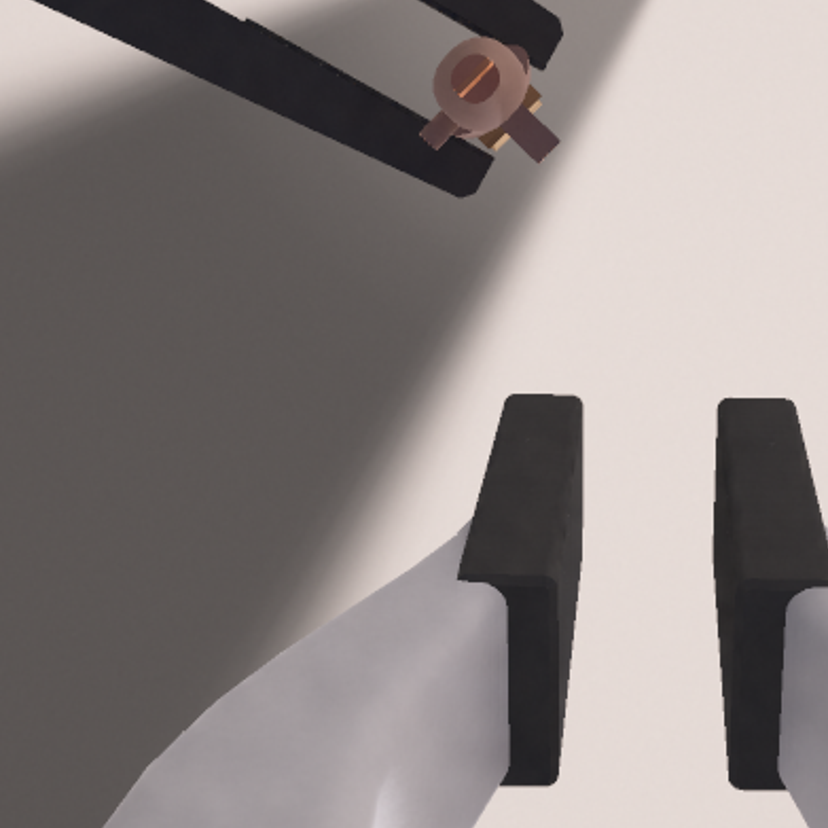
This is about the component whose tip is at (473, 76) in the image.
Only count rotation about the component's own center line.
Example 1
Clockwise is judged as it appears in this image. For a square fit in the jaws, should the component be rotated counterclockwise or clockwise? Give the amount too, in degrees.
counterclockwise, 15°

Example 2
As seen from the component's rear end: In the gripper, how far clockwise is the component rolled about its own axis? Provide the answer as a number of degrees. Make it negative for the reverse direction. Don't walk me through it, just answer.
-15

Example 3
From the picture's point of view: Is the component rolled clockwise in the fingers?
yes
